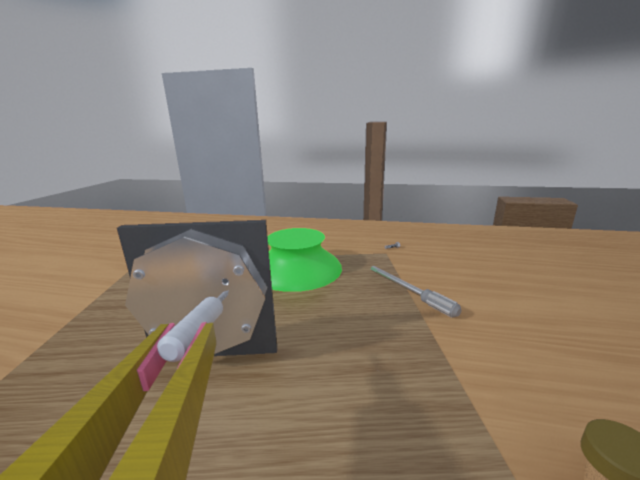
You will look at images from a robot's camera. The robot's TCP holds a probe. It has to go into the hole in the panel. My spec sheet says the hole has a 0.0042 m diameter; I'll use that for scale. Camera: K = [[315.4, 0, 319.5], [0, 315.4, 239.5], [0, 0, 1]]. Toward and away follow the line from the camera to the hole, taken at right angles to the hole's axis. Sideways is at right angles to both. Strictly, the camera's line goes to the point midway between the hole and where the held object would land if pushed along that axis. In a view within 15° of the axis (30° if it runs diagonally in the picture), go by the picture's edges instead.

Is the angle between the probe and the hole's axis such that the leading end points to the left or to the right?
right
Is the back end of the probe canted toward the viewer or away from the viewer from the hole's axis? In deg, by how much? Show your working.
Leading end at (228, 291)
50 mm back along its center line: (190, 329)
If it were straight, that would be at (205, 343)
The difference has a component of 6.3 px toward the viewer
At about 1.68 px/mm, that's 6.3 / 1.68 = 3.8 mm
Its back end leans asin(3.8 / 50) = 4° that way, so its leading end points away from the viewer
So: 4° toward
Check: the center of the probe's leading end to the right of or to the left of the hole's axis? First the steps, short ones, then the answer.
Leading end at (228, 291), hole at (225, 281)
Gap along the axis ≈ 12.9 mm
Pushed straight in, it lands at (232, 281)
Its miss has a component of 6.5 px to the right
Scale that way ≈ 1.51 px/mm
Offset = 6.5 / 1.51 = 4.3 mm
So: right
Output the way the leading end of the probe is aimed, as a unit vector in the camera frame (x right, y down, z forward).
[0.08, -0.22, 0.97]
